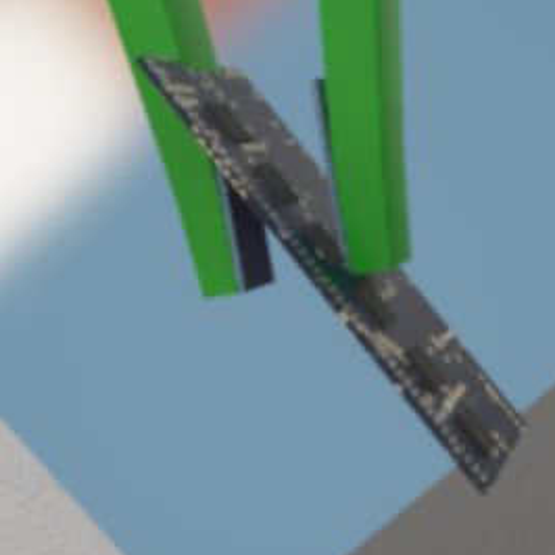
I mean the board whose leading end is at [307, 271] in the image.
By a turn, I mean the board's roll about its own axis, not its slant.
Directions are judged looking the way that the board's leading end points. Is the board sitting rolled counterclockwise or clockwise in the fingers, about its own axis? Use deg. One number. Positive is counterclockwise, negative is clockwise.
-29.8
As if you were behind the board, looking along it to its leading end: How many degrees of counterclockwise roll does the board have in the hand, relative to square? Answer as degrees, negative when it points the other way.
-29.8
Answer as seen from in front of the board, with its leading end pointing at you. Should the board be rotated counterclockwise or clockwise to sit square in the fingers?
clockwise
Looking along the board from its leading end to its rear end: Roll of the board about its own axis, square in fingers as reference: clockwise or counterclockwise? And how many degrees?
29.8 deg counterclockwise
